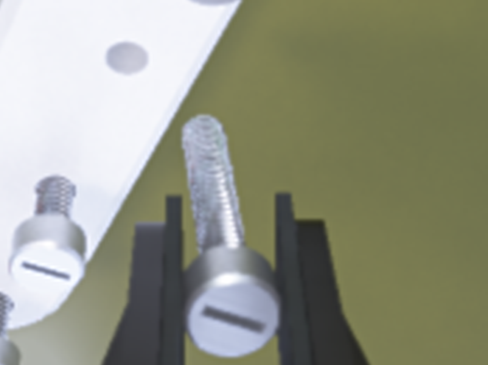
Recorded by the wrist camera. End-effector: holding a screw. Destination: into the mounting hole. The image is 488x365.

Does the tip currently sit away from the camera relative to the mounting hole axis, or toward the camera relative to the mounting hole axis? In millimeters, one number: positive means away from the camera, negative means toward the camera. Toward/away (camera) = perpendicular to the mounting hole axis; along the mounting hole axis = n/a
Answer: 4.3
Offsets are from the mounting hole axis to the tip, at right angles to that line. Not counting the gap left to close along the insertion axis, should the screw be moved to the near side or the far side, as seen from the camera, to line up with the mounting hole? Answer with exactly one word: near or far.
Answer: near
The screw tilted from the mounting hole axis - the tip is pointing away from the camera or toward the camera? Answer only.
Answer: away
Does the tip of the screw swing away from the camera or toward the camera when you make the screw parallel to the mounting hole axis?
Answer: toward
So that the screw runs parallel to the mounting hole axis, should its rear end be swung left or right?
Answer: left
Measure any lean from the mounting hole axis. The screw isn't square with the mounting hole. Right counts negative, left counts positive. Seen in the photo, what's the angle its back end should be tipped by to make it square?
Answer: 4°
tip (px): [203, 132]
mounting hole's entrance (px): [126, 58]
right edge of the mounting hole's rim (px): [149, 58]
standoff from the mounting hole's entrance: 8.1 mm
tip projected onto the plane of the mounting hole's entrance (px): [202, 86]
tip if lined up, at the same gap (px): [124, 104]
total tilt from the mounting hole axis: 13°
